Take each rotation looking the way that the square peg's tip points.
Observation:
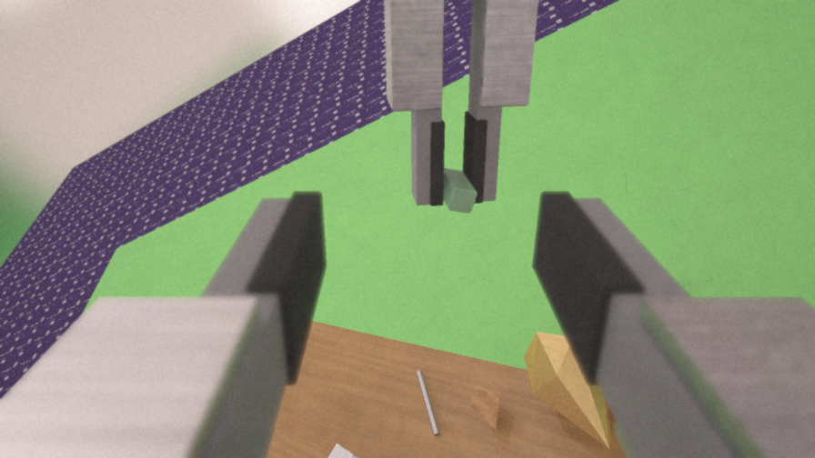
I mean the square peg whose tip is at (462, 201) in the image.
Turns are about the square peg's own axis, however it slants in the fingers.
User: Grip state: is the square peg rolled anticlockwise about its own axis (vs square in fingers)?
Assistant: Yes
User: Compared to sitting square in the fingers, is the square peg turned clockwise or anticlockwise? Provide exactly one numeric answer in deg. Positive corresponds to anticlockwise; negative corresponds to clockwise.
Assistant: 13.0
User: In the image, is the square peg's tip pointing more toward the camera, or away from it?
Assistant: Toward
